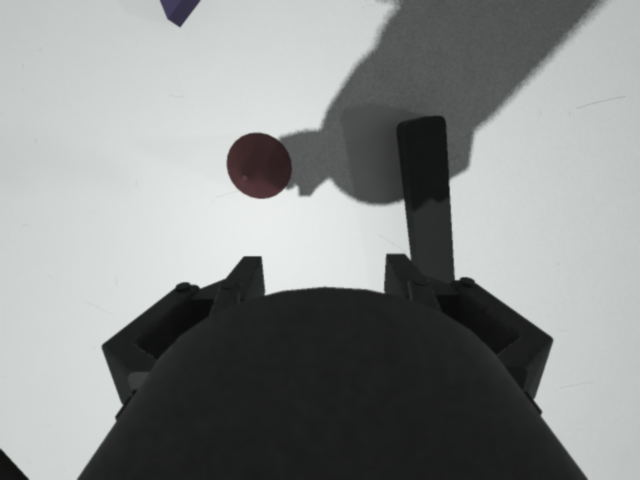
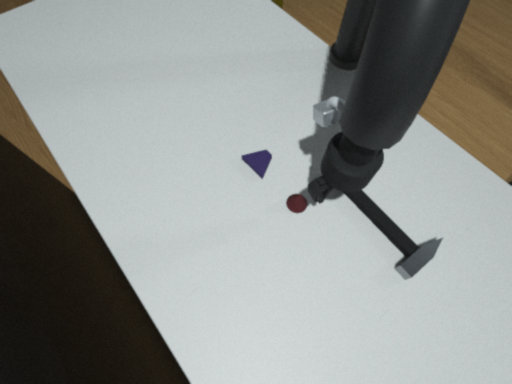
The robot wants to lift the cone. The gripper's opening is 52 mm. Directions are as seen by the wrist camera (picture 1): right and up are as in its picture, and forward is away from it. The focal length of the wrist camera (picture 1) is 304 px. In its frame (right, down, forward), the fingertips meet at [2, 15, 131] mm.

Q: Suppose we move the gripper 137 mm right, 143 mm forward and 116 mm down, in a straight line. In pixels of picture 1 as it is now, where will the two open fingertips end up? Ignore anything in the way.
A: [445, 384] and [503, 384]

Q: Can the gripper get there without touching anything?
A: No

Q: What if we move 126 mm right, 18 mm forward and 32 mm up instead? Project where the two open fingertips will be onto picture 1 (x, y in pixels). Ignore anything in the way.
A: [527, 205] and [635, 203]

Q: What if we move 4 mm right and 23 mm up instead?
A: [271, 221] and [392, 219]

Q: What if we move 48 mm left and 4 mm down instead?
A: [152, 283] and [273, 281]

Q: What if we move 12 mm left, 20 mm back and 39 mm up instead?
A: [221, 175] and [363, 172]

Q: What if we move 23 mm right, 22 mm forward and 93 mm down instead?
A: [317, 454] and [421, 453]

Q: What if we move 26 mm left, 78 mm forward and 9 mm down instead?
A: [247, 275] and [322, 273]

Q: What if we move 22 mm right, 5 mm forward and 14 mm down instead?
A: [315, 304] and [432, 302]

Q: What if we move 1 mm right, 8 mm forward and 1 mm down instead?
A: [269, 275] and [383, 273]
